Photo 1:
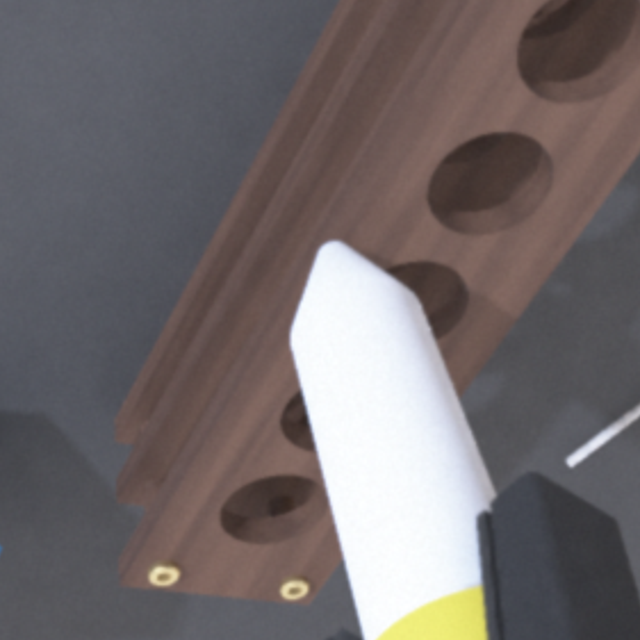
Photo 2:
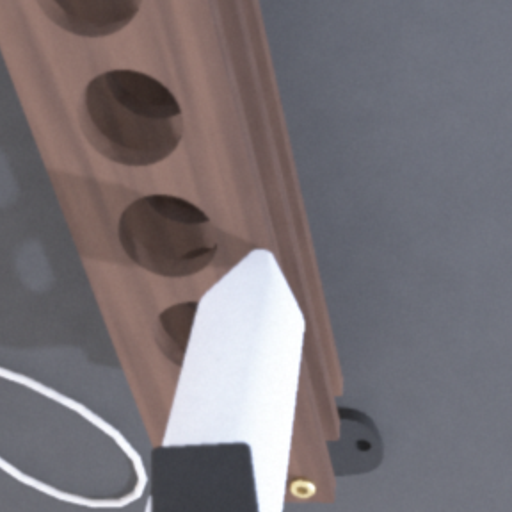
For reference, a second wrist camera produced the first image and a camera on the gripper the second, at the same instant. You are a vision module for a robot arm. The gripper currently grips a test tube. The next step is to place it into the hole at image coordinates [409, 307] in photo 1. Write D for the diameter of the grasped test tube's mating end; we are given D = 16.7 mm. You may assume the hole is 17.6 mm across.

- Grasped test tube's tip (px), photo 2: [261, 258]
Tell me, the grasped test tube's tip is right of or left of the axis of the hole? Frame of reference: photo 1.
Left
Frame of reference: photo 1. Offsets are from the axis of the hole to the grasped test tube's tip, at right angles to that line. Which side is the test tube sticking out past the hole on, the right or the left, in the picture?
left
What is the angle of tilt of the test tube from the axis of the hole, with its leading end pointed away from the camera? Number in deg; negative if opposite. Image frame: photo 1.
+2
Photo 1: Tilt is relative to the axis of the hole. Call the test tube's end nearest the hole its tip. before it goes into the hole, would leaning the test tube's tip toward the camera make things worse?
no
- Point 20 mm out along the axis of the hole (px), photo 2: [139, 313]
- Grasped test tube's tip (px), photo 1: [333, 253]
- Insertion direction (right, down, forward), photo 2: [0.22, -0.54, 0.81]
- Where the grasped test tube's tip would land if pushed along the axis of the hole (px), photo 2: [261, 257]
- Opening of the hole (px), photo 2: [167, 237]
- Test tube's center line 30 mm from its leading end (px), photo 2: [235, 394]
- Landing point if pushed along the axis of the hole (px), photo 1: [333, 252]
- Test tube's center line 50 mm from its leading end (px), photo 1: [435, 570]
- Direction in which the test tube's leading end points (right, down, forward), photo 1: [-0.24, -0.55, 0.80]
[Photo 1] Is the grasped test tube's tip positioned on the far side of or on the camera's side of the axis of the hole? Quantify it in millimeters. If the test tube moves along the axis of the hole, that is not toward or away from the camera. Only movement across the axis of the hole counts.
Camera's side, 14.4 mm
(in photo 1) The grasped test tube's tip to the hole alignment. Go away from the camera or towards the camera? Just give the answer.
Away
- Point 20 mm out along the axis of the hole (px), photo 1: [444, 416]
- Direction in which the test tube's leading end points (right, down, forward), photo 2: [0.21, -0.58, 0.78]
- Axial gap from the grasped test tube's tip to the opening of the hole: 0.3 mm
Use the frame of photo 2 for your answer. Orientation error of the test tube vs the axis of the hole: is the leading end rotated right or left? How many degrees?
Left, 1°
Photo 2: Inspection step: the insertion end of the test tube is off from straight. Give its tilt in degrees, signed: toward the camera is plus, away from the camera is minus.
3°
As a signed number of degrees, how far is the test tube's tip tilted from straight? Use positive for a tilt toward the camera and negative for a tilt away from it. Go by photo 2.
+3°
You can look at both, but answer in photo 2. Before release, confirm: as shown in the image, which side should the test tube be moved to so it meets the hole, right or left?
Left
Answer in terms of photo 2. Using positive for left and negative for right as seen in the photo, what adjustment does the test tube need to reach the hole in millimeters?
+16.5 mm
